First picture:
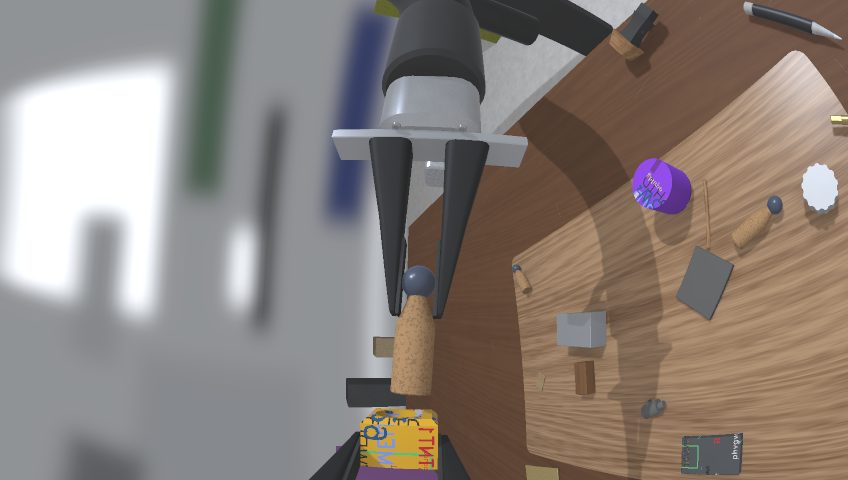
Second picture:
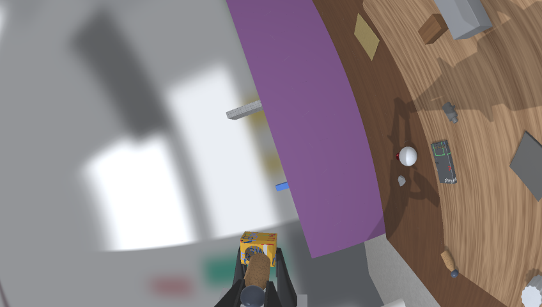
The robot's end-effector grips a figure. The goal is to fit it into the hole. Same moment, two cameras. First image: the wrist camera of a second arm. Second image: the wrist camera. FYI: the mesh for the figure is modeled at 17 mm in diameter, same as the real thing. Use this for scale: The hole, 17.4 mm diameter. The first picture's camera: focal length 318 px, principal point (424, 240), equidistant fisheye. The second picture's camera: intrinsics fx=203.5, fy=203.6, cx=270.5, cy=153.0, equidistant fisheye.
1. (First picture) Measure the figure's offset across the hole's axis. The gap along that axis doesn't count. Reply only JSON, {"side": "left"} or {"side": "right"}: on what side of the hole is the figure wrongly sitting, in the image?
{"side": "right"}
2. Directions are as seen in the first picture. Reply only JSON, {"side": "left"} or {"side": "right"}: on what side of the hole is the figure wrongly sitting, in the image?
{"side": "right"}
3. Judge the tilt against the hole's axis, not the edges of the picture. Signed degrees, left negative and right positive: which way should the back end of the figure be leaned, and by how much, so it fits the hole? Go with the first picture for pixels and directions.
-4°
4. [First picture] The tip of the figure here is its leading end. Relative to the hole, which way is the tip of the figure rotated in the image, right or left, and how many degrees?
Left, 4 degrees
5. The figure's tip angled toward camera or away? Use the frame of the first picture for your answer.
toward
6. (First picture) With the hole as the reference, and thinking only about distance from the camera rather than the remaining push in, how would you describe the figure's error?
Closer to the camera than the target
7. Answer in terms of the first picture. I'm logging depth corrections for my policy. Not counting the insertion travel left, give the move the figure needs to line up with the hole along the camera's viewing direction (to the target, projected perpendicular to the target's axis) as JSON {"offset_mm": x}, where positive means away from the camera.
{"offset_mm": 2.0}
